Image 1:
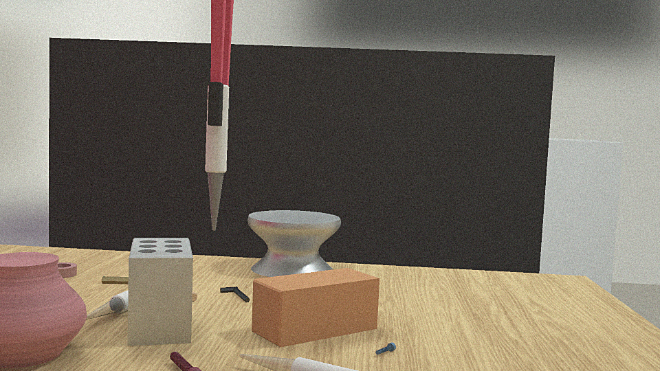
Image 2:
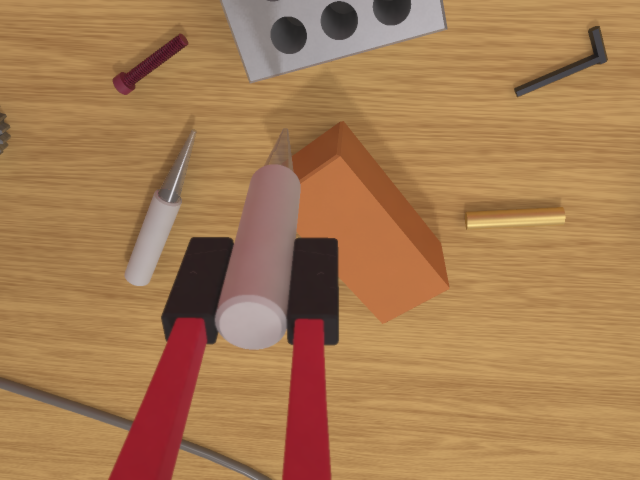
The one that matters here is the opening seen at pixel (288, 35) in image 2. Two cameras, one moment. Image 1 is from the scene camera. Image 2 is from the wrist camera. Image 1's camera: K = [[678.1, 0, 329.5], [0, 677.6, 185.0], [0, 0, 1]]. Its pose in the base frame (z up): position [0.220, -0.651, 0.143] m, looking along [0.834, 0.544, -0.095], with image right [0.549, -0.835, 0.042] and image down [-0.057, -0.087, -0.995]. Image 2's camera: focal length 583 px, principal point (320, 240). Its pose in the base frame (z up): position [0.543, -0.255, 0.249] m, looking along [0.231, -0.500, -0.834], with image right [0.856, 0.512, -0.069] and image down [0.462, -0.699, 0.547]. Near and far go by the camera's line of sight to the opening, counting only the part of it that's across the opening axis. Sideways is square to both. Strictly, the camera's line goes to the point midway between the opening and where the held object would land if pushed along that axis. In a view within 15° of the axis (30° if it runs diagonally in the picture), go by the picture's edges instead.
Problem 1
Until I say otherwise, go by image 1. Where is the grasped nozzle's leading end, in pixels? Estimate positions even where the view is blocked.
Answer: (213, 230)

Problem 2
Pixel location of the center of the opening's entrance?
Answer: (173, 251)

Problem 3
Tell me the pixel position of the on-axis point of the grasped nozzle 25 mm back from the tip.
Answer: (215, 193)

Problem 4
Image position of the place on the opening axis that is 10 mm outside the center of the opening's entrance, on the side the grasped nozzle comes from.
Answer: (174, 236)

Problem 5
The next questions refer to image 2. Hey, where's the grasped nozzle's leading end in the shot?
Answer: (285, 131)

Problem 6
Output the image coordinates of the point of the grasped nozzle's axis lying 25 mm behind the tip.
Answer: (279, 163)

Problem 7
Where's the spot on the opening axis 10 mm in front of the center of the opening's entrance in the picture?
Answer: (285, 43)

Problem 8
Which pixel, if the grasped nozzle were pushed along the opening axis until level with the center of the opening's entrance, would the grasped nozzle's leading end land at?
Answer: (290, 113)

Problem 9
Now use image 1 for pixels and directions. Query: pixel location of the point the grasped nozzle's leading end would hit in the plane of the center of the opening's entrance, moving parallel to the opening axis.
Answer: (213, 253)

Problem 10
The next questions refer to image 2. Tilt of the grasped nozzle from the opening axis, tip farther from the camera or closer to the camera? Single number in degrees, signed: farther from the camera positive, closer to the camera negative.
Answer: 1

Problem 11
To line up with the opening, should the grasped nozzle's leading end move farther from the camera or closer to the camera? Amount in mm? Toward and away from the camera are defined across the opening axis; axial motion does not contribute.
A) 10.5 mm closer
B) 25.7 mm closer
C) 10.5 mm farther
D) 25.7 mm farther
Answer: B

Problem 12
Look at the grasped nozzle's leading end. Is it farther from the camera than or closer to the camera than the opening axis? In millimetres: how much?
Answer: 25.7 mm farther

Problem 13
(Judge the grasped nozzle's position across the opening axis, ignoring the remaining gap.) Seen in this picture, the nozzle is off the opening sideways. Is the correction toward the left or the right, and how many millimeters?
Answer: Toward the left, 9.7 mm
